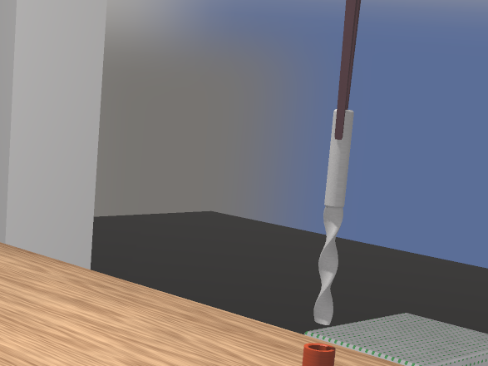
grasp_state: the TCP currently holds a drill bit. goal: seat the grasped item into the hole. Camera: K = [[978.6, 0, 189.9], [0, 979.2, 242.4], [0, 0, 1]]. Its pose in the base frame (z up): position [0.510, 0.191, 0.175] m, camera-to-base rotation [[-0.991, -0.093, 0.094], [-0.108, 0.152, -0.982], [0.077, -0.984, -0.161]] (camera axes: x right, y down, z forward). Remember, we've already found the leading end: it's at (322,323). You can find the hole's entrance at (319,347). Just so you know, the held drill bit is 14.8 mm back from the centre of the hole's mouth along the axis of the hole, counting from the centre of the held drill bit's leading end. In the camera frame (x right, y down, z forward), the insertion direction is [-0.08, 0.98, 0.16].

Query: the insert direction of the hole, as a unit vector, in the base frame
[0.00, 0.00, -1.00]
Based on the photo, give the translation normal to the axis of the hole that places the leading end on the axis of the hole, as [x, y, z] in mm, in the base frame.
[0.0, 0.0, 0.0]
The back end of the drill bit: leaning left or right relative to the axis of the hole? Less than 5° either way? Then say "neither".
neither
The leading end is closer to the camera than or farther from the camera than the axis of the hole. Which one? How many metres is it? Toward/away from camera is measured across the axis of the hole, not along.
Can't tell exactly from this view: probably between 0.0030 m closer and 0.0080 m farther. A closer look or another angle would help.
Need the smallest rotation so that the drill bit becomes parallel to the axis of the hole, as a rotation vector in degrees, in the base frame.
[0, 0, 0]
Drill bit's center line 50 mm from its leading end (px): (330,239)
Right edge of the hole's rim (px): (331,348)
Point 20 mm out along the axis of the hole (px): (323,314)
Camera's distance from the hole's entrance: 58.9 cm
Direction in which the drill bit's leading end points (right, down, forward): [-0.08, 0.98, 0.15]
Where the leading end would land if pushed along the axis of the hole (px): (319,347)
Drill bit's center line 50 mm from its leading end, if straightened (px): (330,239)
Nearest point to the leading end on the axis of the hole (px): (322,323)
